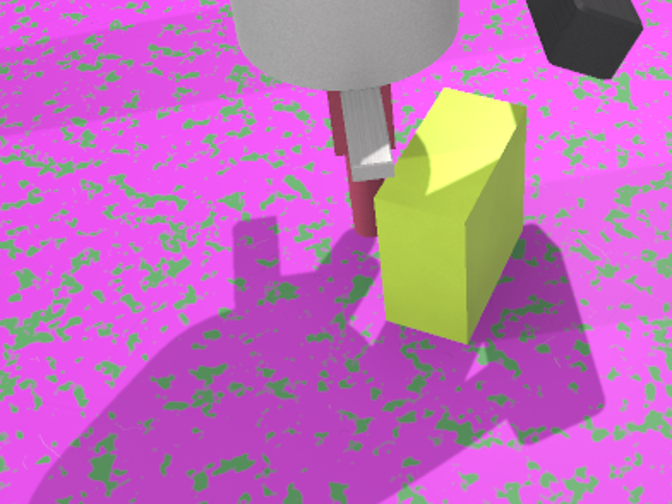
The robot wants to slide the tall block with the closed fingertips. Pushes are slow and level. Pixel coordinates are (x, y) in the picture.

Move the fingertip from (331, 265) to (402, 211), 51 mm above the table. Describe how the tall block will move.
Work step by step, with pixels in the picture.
In the picture, it goes mostly right.
The center of mass is at (455, 215). Projected to the push's height, it's at (454, 170).
The push's line passes through the center of mass.
Pushing right, through the center of mass, slides it with almost no turn.
Answer: It slides along with almost no turn.
